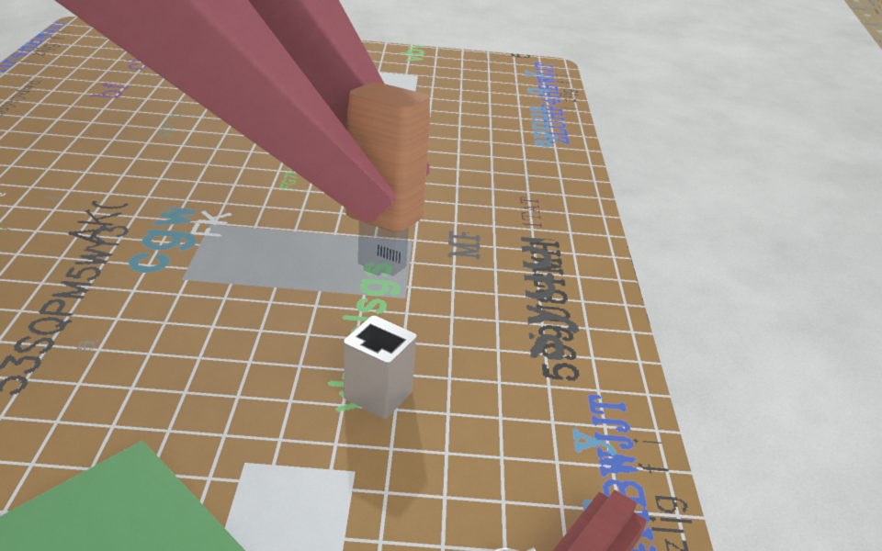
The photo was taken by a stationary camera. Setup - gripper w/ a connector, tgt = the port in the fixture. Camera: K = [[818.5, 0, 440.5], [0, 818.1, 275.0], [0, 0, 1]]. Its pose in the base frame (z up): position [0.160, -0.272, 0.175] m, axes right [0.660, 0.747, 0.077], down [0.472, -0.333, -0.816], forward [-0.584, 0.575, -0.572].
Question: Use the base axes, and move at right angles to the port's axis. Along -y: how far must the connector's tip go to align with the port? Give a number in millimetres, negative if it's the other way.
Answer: 0

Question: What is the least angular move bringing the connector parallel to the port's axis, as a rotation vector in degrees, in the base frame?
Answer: [4, 4, 0]

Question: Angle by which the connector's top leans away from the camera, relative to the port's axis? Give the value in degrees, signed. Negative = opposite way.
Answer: 5

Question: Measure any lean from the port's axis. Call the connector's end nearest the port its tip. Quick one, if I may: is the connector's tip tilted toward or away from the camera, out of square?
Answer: Toward

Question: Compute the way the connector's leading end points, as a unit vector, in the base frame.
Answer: [0.07, -0.06, -1.00]

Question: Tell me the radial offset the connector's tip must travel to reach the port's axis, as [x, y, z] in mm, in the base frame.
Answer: [0.7, 0.1, 0.0]
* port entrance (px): [380, 338]
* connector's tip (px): [382, 265]
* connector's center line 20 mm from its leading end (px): [385, 199]
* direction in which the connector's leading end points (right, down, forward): [-0.08, 0.87, 0.49]
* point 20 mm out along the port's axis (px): [383, 282]
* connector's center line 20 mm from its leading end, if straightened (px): [384, 202]
